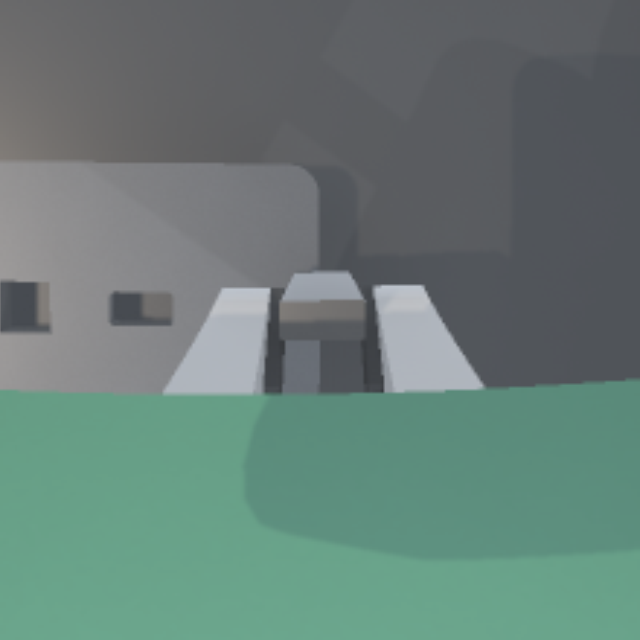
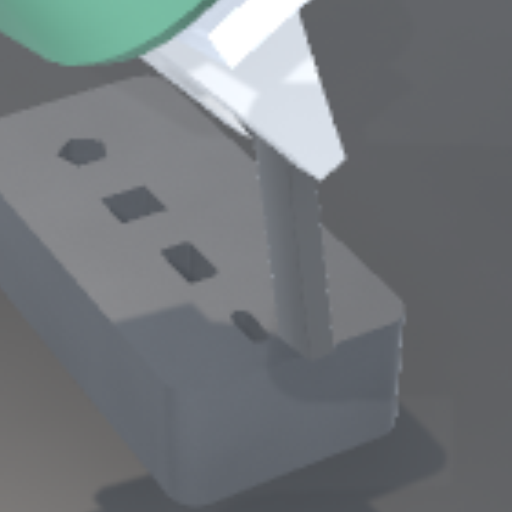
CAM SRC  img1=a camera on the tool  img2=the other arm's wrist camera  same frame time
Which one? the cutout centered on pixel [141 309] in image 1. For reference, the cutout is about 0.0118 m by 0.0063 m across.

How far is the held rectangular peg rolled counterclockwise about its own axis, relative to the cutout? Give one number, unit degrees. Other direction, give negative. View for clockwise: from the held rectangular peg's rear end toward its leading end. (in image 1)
1

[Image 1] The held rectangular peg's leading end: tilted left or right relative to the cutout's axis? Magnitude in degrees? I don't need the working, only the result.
right, 10°

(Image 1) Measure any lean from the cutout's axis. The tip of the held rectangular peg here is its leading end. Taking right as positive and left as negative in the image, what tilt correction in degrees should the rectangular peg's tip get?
-10°

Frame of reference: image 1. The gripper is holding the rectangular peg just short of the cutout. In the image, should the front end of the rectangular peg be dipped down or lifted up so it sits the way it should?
down

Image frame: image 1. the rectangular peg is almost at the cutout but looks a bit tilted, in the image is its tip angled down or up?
its tip is angled up.

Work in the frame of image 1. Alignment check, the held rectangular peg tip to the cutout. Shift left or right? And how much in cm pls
left, 3.32 cm

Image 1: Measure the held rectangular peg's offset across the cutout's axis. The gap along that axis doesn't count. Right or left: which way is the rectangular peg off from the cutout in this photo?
It's off to the right.

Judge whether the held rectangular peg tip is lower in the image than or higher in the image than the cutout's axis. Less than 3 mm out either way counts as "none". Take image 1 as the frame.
higher

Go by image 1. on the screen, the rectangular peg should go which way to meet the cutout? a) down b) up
a
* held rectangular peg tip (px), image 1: [322, 285]
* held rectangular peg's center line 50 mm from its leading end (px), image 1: [322, 314]
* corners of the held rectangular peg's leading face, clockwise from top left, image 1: [293, 273], [349, 271], [350, 298], [294, 299]
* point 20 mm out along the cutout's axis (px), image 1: [138, 316]
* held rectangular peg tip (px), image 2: [306, 344]
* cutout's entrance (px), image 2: [189, 262]
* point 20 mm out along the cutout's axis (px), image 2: [187, 170]
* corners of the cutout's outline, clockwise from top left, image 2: [158, 251], [189, 240], [220, 273], [189, 284]
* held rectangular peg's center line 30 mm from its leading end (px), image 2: [288, 186]
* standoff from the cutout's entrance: 0.23 cm
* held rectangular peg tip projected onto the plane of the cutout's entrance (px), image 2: [306, 354]
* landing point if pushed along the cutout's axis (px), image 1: [319, 285]
